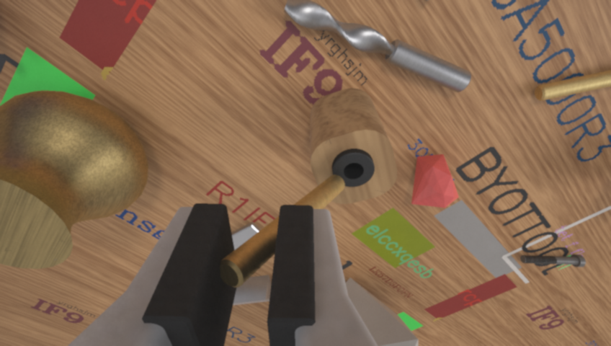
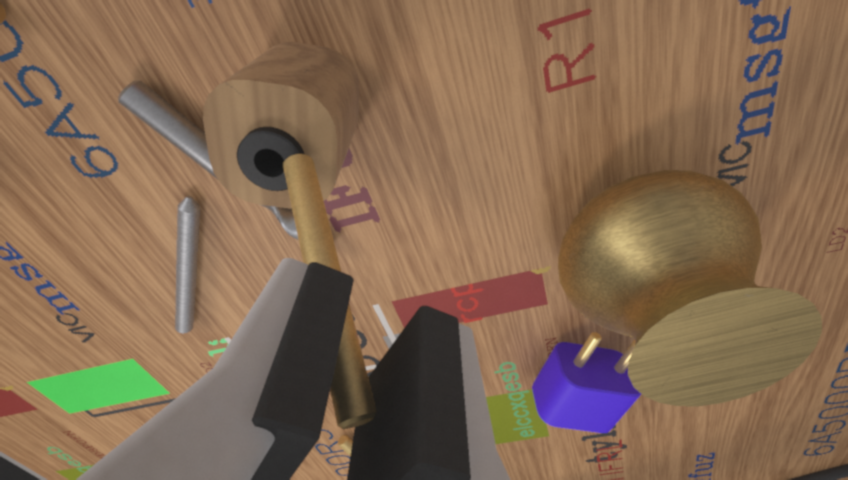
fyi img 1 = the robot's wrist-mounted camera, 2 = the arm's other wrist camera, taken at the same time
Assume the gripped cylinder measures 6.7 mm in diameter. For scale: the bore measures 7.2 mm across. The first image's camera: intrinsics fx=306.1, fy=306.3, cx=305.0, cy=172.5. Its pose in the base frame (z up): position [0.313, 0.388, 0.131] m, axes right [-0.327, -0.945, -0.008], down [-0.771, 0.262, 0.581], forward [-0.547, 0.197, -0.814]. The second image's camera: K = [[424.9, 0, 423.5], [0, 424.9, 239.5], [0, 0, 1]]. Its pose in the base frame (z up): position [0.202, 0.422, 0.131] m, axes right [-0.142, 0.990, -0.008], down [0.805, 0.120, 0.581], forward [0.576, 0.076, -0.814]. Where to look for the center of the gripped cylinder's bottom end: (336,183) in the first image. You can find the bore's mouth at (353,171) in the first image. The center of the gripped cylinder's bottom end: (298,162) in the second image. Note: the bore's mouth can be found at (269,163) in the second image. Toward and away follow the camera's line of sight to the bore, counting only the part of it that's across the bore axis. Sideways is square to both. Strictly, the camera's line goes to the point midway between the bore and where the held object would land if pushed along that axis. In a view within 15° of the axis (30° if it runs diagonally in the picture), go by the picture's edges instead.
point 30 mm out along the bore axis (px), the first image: (366,234)
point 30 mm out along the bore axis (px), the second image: (216,239)
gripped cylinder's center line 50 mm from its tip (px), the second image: (349,382)
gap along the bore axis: 1.5 mm
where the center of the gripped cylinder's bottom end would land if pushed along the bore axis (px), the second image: (299,159)
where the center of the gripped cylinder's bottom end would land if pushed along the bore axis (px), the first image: (336,180)
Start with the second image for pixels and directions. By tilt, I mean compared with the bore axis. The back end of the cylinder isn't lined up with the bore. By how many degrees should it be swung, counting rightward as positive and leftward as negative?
-30°
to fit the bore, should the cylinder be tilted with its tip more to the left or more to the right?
right
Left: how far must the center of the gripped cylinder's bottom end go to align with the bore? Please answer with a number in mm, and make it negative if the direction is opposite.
5.0
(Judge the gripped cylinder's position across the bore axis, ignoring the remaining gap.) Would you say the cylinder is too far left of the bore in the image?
No
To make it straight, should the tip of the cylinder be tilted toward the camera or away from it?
The tip should be tilted 9° away from the camera.
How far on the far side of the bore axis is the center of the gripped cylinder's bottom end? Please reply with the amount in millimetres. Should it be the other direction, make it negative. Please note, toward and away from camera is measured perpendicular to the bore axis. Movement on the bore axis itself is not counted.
-5.2
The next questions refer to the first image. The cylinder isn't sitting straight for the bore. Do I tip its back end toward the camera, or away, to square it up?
Away
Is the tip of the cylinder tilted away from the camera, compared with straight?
Yes
